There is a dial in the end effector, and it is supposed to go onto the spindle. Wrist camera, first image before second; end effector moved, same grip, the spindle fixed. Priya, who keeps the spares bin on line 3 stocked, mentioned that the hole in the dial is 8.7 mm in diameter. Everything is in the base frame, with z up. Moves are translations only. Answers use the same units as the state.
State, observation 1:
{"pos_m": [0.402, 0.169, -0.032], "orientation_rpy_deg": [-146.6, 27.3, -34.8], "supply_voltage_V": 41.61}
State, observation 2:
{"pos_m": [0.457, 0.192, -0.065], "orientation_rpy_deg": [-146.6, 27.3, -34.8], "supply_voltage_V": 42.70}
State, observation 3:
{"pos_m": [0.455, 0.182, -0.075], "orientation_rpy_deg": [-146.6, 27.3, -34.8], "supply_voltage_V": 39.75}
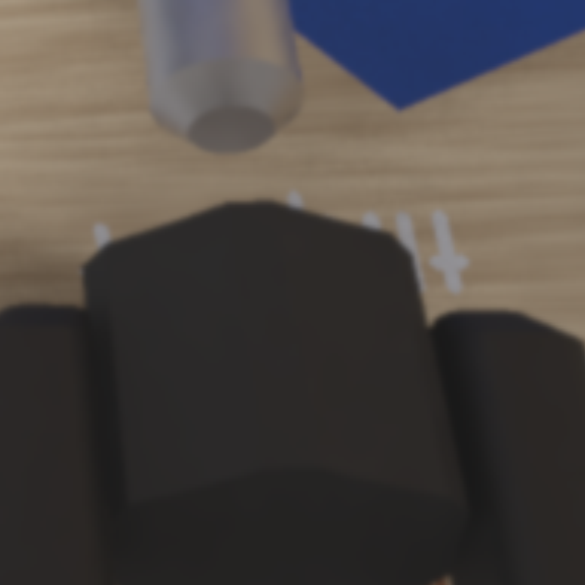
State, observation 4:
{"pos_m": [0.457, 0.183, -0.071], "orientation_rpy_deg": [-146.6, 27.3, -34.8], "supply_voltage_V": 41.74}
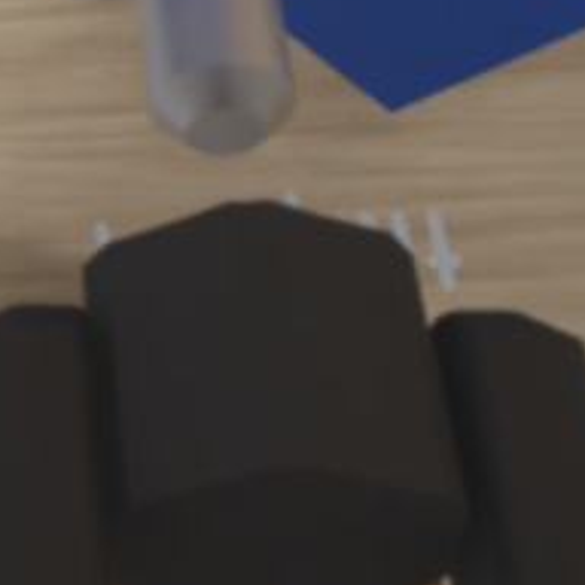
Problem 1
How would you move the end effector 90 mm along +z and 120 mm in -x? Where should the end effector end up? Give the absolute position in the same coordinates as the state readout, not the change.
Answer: [0.337, 0.183, 0.019]

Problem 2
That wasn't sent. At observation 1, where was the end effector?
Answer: [0.402, 0.169, -0.032]
